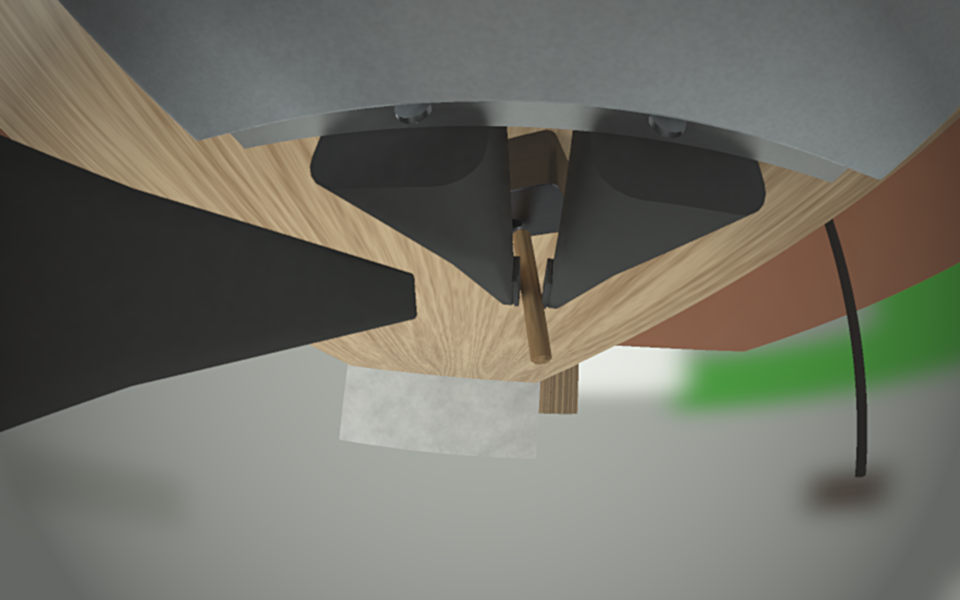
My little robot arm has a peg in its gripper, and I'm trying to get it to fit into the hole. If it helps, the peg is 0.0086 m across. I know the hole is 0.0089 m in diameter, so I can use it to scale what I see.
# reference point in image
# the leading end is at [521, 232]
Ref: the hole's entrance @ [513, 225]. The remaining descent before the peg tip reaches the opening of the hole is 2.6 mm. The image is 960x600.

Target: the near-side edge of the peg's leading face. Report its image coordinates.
[521, 228]

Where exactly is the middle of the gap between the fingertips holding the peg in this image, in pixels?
[530, 296]

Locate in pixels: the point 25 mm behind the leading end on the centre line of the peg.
[528, 278]

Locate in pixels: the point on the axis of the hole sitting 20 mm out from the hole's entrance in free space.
[511, 263]

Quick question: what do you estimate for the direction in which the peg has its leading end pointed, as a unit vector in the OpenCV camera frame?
[-0.08, -0.89, 0.45]

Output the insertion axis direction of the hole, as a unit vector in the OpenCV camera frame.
[0.07, -0.95, 0.31]

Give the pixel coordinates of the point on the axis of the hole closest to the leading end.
[512, 229]

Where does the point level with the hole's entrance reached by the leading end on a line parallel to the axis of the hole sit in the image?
[521, 227]

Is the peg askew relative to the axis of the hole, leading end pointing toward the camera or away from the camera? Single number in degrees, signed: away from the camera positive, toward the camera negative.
+8

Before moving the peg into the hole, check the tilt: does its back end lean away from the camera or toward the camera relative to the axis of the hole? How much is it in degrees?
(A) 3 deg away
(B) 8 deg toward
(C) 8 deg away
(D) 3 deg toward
B

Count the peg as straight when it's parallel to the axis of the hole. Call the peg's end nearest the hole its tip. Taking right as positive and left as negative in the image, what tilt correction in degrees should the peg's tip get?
9°

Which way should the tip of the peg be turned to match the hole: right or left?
Right

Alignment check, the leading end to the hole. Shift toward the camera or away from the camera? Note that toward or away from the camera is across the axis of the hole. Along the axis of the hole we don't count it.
toward

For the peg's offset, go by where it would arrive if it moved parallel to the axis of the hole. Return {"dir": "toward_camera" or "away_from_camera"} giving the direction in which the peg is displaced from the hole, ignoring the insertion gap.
{"dir": "away_from_camera"}
